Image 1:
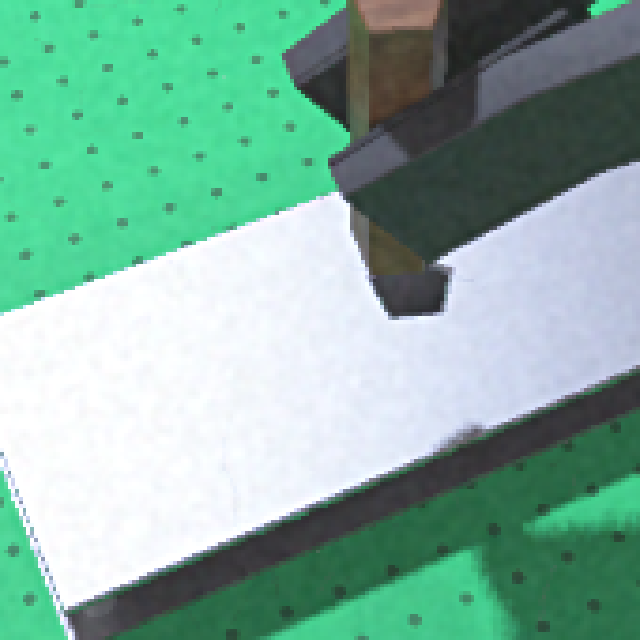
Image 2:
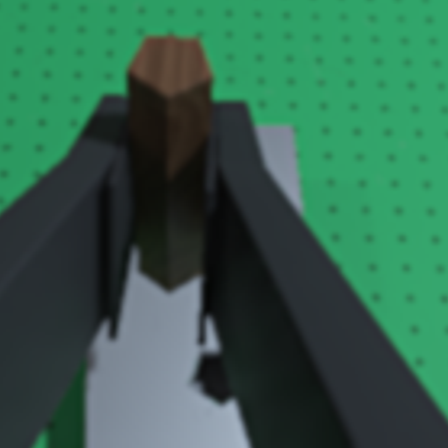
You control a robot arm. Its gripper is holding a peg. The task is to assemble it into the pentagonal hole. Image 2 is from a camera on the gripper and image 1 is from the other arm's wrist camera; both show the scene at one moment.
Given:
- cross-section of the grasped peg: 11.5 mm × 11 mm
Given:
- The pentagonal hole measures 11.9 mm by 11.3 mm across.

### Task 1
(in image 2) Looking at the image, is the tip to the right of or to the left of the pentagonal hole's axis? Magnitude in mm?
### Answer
11.6 mm left

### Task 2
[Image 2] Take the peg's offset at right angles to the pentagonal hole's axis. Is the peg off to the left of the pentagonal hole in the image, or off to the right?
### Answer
It's off to the left.

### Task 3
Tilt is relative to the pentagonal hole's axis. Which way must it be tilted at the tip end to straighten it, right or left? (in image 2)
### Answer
left

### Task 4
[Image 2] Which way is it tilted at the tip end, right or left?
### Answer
right

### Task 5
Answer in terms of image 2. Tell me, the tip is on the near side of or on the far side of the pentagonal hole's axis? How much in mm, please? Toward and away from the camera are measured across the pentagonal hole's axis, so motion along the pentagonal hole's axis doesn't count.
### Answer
6.9 mm to the far side

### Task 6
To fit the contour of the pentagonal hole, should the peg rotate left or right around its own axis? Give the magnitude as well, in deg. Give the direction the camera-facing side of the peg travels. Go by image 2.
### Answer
5° right

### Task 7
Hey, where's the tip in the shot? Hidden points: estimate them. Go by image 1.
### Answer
[394, 243]

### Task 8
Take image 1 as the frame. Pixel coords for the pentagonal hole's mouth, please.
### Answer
[412, 285]

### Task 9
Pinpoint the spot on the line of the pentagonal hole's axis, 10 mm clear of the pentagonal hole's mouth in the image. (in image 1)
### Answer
[413, 246]

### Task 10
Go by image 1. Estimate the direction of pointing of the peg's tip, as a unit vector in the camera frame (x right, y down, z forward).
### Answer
[-0.03, 0.60, 0.80]

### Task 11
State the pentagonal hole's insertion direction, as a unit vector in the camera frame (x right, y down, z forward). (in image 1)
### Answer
[-0.04, 0.63, 0.78]

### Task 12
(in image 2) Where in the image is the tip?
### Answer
[170, 265]

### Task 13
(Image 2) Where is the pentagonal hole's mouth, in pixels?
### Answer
[219, 375]

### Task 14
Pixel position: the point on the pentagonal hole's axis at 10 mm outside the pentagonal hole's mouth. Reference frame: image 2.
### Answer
[223, 354]

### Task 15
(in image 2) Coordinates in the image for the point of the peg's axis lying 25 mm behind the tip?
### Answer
[170, 181]

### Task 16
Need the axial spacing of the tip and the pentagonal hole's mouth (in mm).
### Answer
29.6

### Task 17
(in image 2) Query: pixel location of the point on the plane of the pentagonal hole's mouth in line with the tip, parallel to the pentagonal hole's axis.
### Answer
[167, 337]

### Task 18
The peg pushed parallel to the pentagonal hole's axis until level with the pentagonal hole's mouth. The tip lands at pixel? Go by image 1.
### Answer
[390, 360]
